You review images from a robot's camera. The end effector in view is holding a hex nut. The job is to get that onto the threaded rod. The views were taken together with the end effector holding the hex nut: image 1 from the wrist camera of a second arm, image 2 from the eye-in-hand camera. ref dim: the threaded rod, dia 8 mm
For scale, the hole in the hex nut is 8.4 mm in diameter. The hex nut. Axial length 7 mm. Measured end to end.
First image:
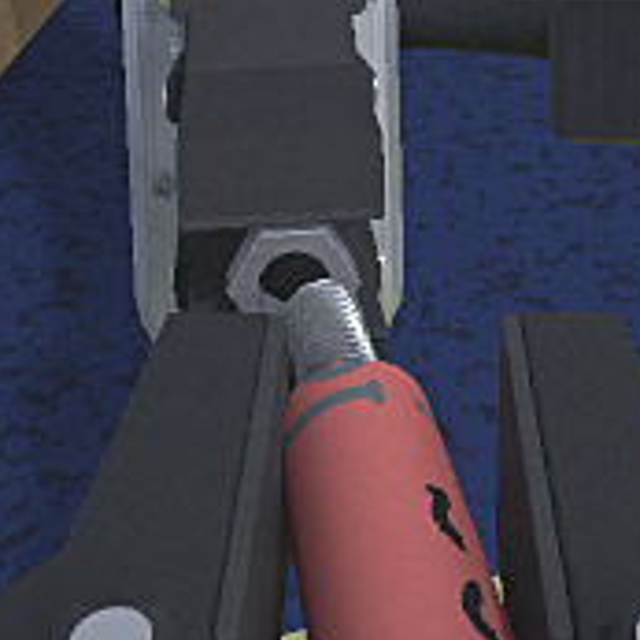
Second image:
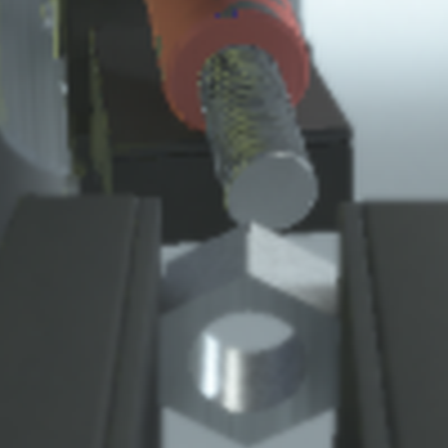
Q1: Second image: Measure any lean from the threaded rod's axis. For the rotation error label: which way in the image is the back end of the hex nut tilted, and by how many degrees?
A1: Left, 8°

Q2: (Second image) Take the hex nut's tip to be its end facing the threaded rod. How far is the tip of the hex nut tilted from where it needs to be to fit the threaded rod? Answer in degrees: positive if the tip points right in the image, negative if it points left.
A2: +8°

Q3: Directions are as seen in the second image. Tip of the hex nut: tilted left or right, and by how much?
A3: Right by 8°

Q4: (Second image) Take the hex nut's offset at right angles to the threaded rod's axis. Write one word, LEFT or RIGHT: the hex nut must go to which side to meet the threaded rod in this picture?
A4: RIGHT

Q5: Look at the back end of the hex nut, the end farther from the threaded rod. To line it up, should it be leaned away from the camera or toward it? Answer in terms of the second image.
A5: Away
